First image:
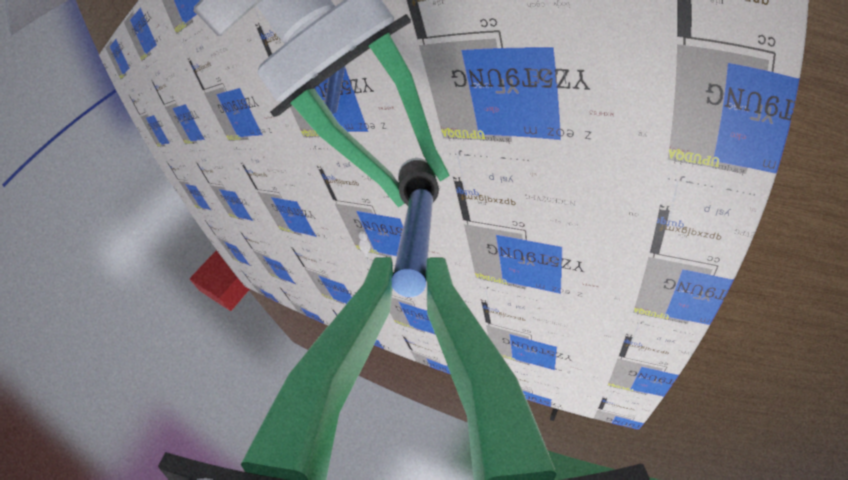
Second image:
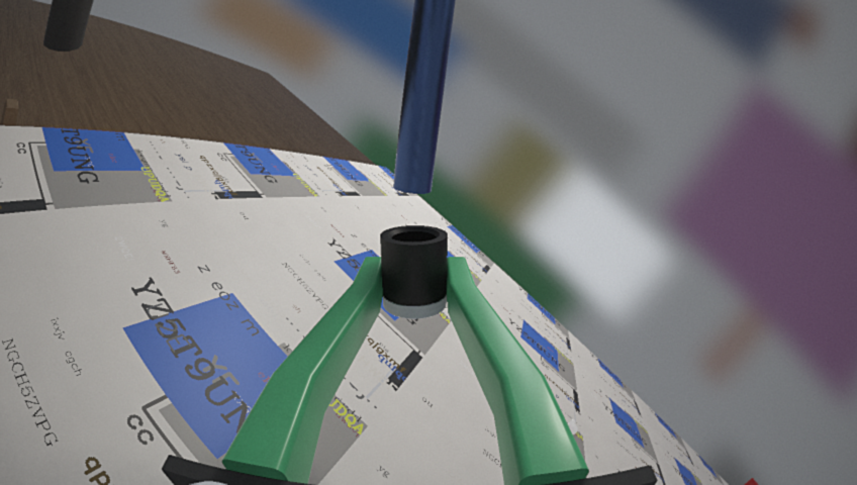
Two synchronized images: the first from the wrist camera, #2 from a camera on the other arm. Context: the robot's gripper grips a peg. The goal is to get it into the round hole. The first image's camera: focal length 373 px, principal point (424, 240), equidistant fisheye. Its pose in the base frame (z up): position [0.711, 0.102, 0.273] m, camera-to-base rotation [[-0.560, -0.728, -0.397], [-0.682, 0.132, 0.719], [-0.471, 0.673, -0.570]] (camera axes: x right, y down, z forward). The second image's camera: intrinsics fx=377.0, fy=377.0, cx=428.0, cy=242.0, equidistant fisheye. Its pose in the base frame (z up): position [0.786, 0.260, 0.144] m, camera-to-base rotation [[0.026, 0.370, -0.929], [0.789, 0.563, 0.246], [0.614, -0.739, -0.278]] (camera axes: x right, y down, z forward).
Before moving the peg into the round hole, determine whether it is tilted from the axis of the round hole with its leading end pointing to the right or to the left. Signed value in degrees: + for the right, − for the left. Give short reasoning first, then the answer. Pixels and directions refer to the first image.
Leading end at (421, 200)
50 mm back along its center line: (415, 237)
If it were straight, that would be at (428, 236)
The difference has a component of 12.3 px to the left
At about 1.8 px/mm, that's 12.3 / 1.8 = 6.8 mm
Its tail end leans asin(6.8 / 50) = 8° that way, so its leading end points to the right
Answer: 8
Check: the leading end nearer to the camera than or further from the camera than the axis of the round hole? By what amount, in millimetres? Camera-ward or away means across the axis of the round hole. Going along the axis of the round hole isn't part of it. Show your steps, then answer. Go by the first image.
The first image: leading end at (421, 200), round hole at (419, 190)
The second image: leading end at (412, 188), round hole at (413, 234)
Let g be the gap along the axis, d the offset away from the first image's camera, and s the offset to the right in the first image
s ≈ 0.1 mm
In the first image it looks 6.8 mm out along the axis: 0.38 g + 0.92 d = 6.8
In the second image it looks 19.0 mm out along the axis: 0.96 g + 0.26 d + 0.12 s = 19.0
Solving: g = 20.0 mm, d = -0.9 mm
Answer: 0.9 mm nearer
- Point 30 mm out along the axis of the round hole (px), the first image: (422, 208)
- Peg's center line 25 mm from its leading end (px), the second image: (418, 129)
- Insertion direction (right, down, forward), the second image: [0.00, 0.95, 0.31]
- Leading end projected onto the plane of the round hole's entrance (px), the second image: (412, 234)
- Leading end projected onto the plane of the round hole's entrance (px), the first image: (419, 189)
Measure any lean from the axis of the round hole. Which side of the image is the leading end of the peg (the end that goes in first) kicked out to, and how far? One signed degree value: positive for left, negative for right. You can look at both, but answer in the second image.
7°
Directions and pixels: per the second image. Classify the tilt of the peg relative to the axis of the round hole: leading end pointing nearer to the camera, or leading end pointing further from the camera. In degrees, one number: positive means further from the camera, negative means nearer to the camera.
4
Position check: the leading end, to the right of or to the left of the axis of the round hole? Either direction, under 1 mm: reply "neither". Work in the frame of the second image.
neither
